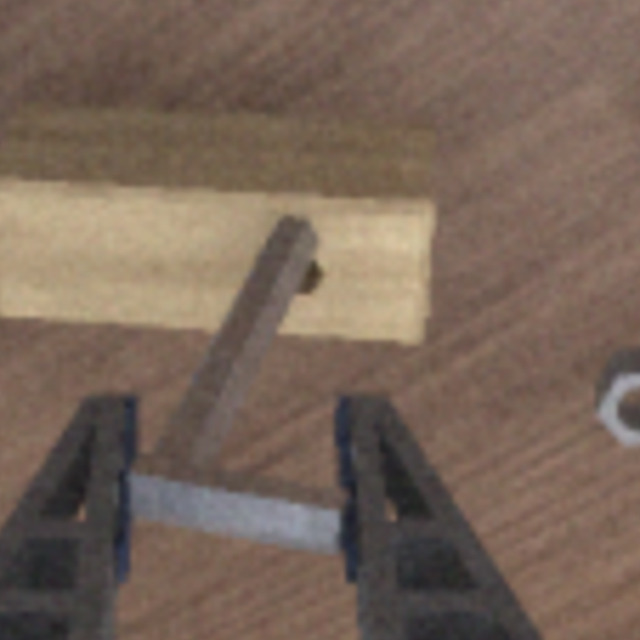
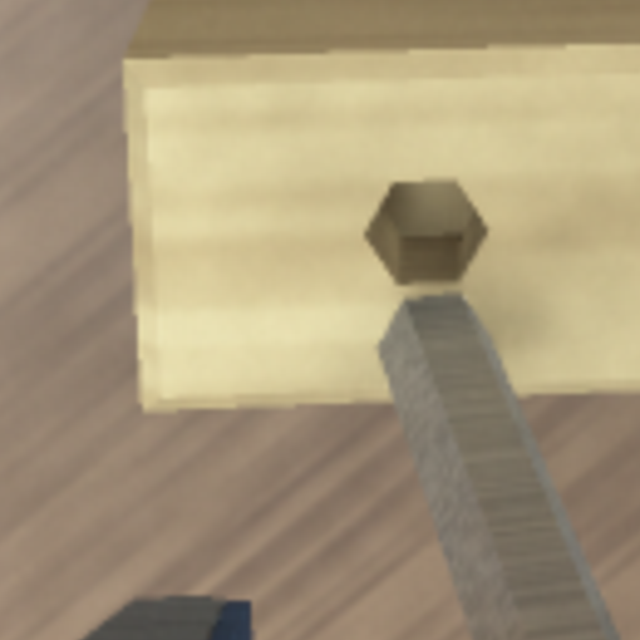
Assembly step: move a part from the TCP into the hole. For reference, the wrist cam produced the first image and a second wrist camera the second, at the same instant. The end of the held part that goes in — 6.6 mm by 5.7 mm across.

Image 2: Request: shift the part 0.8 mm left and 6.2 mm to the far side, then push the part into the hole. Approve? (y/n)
No. That move goes the wrong way. Swing the part's rear end 10° left, pivoting on its tip. Shift the part 0.8 mm left and 6.2 mm to the near side. Then guide it straight in.
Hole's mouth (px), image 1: x=297, y=274
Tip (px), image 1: x=296, y=234
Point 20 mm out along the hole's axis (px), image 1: x=283, y=366
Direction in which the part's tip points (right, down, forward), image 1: [0.28, -0.42, 0.86]
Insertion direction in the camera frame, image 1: [0.11, -0.45, 0.89]
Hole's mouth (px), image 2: x=426, y=232
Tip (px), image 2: x=432, y=339
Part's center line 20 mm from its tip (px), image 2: x=490, y=491
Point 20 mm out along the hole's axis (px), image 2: x=414, y=370
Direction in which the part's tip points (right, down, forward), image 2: [-0.26, -0.21, 0.94]
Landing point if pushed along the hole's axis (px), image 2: x=433, y=334
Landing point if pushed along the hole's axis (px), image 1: x=296, y=232

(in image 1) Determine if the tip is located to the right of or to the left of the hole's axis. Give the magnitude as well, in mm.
0.8 mm left
